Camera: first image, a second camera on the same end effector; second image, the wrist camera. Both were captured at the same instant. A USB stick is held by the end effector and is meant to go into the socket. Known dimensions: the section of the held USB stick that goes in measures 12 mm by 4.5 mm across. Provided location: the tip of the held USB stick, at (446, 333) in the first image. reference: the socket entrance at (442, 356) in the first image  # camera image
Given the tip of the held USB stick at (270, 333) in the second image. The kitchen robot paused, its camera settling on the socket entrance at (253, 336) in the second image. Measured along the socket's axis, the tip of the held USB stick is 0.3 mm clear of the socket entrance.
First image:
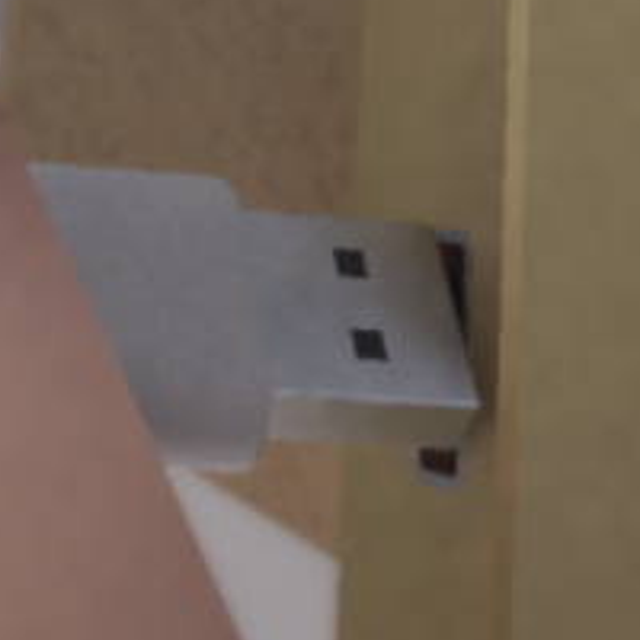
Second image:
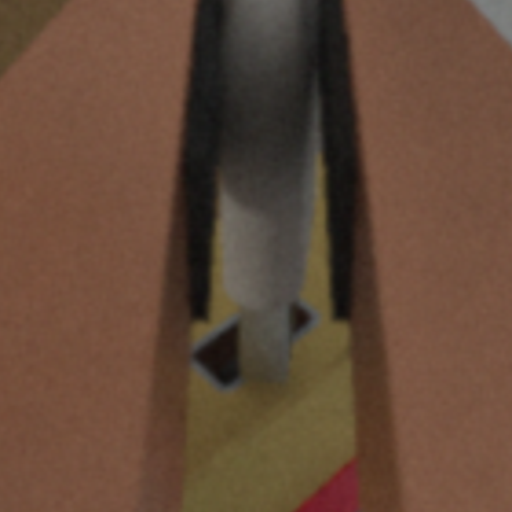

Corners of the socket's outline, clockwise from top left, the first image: (428, 240), (466, 243), (458, 480), (419, 468)
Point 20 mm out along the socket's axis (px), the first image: (105, 318)
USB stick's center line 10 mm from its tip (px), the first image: (274, 322)
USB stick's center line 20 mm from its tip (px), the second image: (270, 177)
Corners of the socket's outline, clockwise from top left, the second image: (189, 355), (279, 288), (316, 318), (225, 388)
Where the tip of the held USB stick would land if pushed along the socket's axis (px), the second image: (270, 336)
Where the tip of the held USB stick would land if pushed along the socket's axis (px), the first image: (451, 334)

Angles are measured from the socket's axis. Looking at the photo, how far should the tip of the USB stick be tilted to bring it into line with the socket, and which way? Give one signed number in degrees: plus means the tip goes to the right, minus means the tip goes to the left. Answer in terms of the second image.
-4°

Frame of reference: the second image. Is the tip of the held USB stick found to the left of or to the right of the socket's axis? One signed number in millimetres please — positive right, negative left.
2

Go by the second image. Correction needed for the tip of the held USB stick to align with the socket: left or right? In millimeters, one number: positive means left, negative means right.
2

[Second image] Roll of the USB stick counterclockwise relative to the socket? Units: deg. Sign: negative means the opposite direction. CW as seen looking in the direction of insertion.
37

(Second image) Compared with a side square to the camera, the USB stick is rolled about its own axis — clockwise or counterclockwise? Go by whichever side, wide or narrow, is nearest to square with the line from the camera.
Clockwise
